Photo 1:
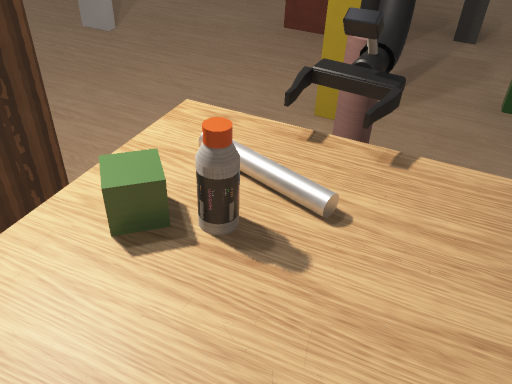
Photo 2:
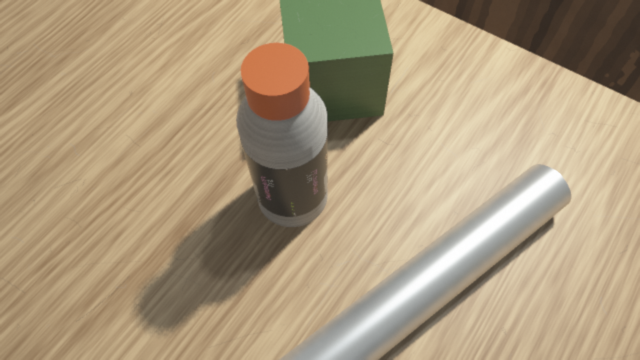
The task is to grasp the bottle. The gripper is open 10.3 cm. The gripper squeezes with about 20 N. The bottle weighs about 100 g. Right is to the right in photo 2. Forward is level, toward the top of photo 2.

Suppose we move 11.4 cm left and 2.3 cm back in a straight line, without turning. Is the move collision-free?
Yes.
